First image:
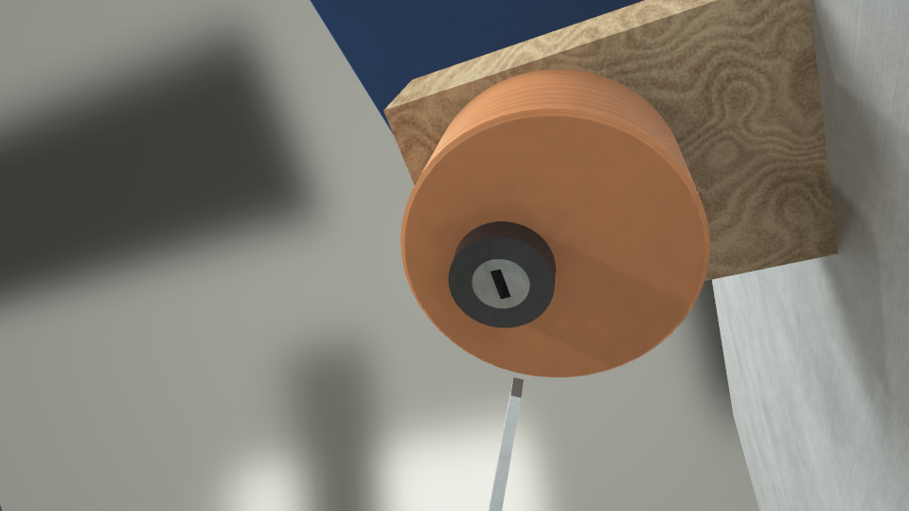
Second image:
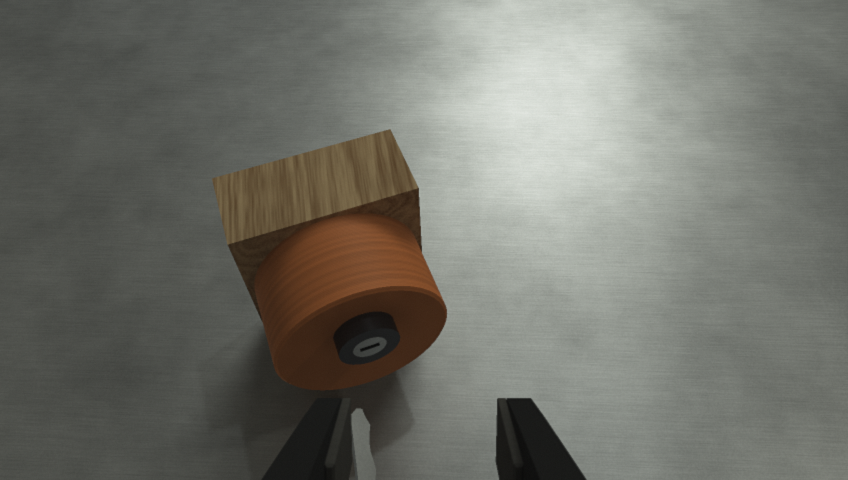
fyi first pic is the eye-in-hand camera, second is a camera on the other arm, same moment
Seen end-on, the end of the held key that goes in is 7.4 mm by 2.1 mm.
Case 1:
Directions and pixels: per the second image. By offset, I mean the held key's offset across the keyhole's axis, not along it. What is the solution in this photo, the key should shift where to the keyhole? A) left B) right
B
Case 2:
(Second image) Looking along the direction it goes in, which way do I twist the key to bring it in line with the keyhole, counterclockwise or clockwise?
Twist it 27.1° counterclockwise.
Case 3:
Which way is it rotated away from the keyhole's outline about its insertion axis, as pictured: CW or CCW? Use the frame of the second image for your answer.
CW
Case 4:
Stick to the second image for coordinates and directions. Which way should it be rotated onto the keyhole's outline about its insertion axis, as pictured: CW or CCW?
CCW
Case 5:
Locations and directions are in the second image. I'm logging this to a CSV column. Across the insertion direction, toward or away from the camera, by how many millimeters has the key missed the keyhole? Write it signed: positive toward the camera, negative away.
-1.9
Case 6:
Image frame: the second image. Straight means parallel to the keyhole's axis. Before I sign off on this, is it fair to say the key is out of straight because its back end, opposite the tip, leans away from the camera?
No
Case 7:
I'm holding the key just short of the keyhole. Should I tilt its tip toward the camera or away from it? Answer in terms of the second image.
Toward the camera.
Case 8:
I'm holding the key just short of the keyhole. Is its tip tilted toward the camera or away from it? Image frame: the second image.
Away from the camera.
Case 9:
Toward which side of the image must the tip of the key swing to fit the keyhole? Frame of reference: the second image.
Left
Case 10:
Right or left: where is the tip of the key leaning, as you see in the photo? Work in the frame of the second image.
right
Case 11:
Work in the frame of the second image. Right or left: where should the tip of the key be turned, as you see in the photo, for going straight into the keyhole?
left
